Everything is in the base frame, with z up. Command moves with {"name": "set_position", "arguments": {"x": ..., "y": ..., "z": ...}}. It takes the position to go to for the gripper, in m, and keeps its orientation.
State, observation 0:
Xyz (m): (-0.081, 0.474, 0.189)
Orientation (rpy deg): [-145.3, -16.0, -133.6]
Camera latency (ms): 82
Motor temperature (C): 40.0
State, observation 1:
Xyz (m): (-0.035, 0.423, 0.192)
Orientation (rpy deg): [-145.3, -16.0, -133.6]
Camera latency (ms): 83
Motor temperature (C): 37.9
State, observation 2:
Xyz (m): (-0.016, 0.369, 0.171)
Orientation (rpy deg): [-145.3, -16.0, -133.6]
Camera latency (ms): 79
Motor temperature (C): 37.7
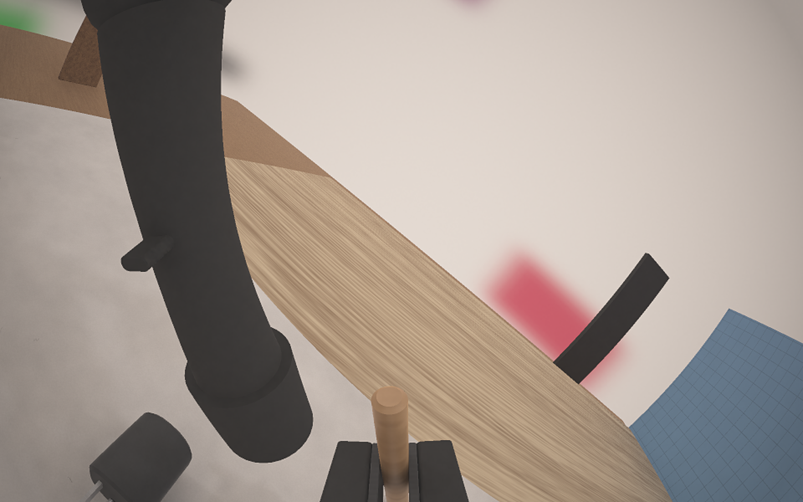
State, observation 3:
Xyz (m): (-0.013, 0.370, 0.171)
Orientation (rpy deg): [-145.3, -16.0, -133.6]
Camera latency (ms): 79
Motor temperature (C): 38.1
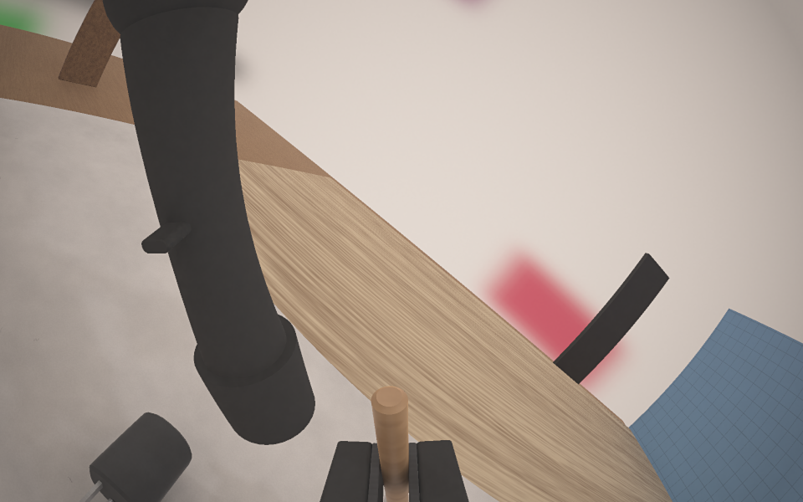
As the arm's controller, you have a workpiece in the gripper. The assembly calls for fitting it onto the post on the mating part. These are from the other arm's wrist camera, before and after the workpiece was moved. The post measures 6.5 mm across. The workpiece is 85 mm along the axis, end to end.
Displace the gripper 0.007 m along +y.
{"name": "set_position", "arguments": {"x": -0.013, "y": 0.377, "z": 0.171}}
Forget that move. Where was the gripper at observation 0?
(-0.081, 0.474, 0.189)
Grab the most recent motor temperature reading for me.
38.1 C
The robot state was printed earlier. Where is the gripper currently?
(-0.013, 0.370, 0.171)
